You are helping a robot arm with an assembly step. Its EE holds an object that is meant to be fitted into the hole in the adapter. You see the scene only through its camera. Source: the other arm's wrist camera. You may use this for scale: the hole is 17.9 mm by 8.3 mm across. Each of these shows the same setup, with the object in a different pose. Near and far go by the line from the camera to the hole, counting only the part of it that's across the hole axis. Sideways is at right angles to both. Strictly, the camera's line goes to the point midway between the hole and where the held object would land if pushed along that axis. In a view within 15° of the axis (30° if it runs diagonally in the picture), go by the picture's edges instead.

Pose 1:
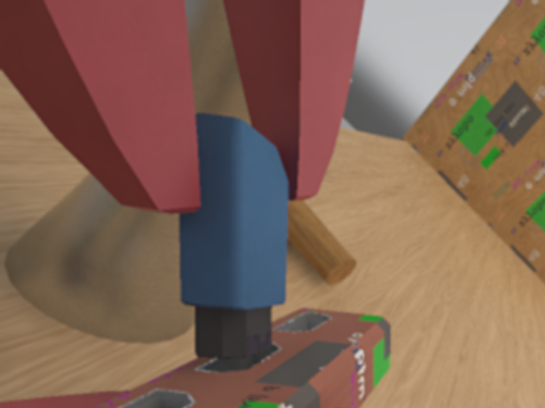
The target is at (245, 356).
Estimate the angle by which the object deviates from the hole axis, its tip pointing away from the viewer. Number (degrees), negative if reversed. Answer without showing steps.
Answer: -8.9
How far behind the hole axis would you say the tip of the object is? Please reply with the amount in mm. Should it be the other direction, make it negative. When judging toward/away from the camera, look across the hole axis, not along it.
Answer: -1.4
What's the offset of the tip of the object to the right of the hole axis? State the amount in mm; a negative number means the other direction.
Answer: -1.0
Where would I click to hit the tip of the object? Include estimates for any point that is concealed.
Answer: (239, 351)

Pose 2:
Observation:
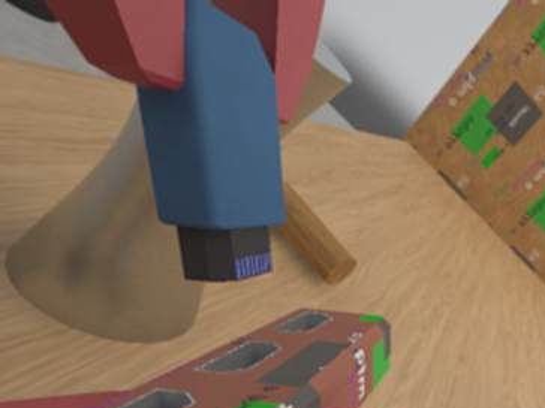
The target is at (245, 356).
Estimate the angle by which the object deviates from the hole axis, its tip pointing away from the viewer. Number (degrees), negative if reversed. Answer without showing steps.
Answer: 0.0
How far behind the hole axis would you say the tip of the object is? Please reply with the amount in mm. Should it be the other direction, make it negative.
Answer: 0.0
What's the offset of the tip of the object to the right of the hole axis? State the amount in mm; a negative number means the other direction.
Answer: 0.0
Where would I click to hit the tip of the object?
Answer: (236, 274)

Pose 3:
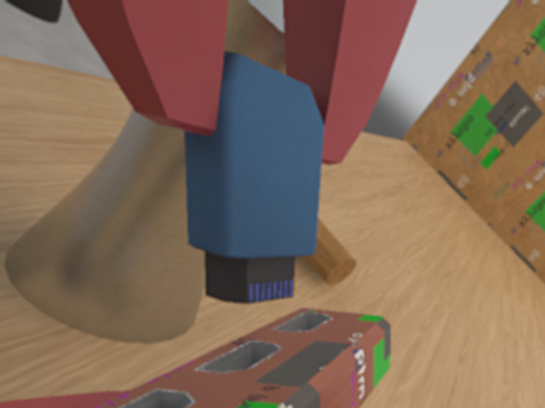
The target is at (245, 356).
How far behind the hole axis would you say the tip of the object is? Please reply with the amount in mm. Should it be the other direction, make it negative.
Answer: 4.4
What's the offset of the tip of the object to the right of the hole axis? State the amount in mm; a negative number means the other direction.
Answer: 3.3
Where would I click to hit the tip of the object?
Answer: (257, 296)

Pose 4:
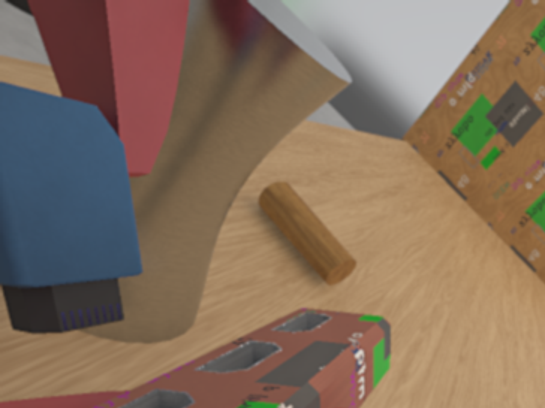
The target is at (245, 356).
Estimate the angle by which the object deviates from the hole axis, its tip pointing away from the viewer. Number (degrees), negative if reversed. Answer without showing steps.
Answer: -1.1
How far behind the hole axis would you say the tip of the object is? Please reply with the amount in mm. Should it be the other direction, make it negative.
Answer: 21.4
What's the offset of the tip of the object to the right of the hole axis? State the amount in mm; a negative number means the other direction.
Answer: -26.5
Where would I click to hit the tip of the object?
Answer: (79, 323)

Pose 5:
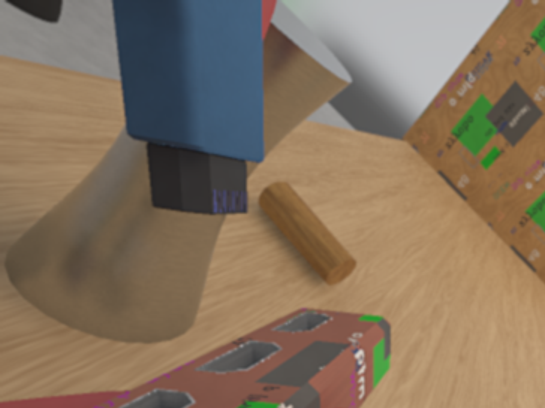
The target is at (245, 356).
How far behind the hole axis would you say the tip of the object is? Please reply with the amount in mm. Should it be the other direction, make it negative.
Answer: -1.8
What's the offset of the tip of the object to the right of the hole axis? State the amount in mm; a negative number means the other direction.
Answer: -3.2
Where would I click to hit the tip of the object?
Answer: (209, 210)

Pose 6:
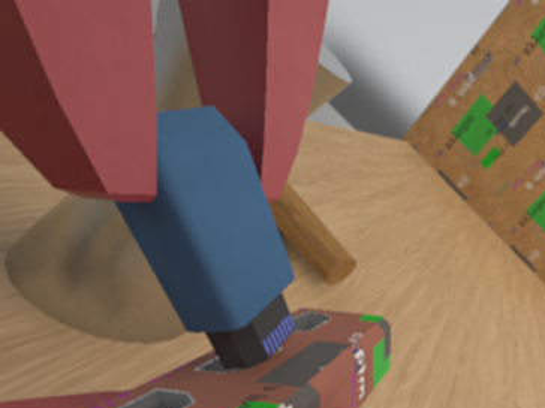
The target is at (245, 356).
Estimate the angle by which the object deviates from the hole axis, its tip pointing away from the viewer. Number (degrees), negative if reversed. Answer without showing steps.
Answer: 7.2
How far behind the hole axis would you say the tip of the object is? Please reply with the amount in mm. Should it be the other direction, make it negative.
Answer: -2.4
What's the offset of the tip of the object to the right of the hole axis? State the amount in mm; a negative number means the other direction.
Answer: 3.9
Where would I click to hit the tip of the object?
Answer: (265, 344)

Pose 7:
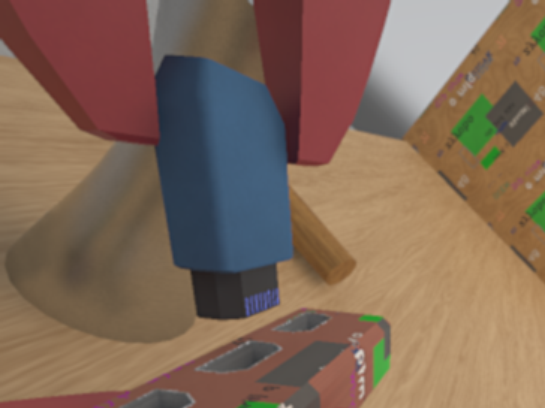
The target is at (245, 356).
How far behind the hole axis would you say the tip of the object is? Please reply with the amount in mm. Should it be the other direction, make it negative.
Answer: 1.5
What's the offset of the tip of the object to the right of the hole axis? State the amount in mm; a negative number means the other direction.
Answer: 0.9
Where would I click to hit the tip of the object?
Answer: (245, 309)
